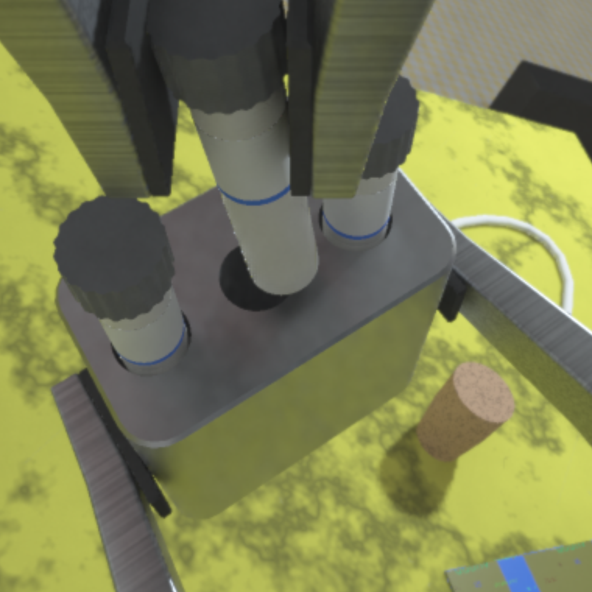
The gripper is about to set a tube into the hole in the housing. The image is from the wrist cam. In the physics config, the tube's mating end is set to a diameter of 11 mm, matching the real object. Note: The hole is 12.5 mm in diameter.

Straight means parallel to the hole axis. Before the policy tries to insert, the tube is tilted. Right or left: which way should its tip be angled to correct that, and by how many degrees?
Left, 6 degrees
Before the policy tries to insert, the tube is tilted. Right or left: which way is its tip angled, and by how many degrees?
Right, 6 degrees
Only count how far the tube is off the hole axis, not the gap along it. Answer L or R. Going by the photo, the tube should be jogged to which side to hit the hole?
L
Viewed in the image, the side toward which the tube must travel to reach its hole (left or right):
Left
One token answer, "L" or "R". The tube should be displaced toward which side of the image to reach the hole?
L
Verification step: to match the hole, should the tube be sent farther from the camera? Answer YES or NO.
YES
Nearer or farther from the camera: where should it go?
farther
